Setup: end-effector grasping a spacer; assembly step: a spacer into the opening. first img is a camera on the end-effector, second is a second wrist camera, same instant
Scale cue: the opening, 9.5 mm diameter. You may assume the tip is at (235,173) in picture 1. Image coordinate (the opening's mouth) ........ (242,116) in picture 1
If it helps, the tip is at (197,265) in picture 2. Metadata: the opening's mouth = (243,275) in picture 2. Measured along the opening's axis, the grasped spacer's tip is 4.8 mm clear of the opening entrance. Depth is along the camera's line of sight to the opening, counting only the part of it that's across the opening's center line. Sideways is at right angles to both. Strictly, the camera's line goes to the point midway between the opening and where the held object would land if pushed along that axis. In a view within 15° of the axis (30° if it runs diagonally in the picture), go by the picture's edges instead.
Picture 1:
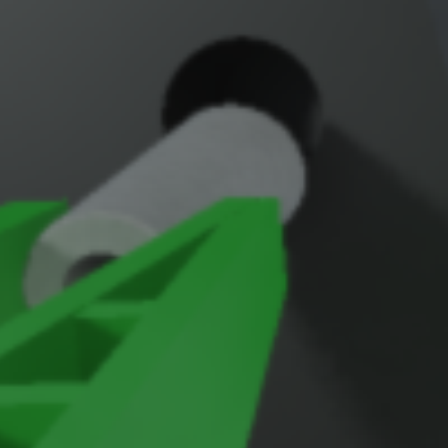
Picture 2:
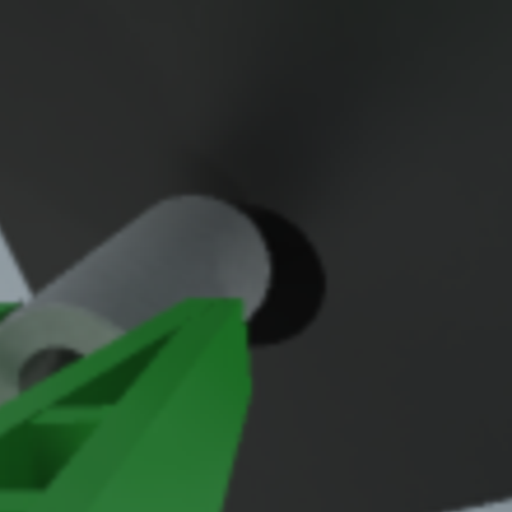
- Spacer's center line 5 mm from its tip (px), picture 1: (208,196)
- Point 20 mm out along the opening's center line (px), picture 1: (134,123)
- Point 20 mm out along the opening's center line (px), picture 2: (133,463)
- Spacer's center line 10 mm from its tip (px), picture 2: (139,316)
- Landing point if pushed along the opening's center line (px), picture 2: (221,226)
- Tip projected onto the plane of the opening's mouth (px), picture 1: (257,169)

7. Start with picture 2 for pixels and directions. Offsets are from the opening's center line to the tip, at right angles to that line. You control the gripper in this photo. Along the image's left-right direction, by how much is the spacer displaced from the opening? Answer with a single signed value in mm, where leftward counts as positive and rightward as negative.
+2.5 mm

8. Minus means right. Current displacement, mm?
2.5 mm

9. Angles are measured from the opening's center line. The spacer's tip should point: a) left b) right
a

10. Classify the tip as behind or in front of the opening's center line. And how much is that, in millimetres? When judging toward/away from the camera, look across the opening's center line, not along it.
2.2 mm in front

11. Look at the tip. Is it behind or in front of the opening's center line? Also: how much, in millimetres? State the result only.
2.2 mm in front

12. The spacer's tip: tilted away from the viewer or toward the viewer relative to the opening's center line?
Away

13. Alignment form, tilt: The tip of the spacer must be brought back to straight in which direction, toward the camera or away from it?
The tip must be brought back 11° toward the camera.
